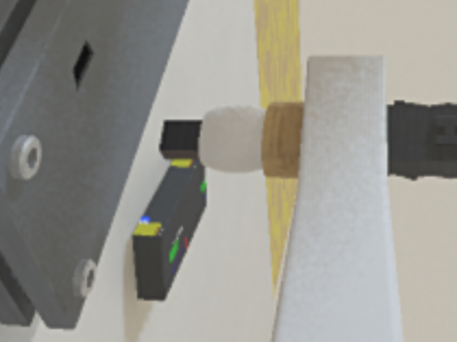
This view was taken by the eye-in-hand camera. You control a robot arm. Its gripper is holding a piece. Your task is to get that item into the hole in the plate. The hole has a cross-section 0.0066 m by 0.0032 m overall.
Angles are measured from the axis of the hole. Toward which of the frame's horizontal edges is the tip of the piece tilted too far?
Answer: Toward the bottom edge
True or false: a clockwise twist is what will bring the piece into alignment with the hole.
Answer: True
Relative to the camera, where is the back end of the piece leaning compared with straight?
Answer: Toward the camera
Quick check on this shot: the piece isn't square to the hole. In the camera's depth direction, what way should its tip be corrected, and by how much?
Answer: Toward the camera, 4.3°
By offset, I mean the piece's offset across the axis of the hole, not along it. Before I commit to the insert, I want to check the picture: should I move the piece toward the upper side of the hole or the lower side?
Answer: Move it toward the upper side in the picture.
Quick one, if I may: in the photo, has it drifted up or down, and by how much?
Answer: Down, 10.2 mm
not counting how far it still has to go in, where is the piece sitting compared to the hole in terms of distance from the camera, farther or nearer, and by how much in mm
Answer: farther, 15.1 mm
